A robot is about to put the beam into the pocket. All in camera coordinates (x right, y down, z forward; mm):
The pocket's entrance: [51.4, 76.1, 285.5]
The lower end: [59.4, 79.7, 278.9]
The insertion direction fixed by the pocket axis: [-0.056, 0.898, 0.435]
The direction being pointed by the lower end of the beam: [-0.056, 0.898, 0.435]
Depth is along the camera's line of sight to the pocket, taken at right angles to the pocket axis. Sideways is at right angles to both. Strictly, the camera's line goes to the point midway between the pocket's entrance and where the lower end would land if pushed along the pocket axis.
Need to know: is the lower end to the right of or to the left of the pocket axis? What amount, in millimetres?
10 mm right
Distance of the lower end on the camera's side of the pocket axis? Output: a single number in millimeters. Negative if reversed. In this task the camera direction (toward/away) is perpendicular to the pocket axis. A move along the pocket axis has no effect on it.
5
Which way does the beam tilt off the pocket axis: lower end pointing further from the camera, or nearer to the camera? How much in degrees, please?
0.0°
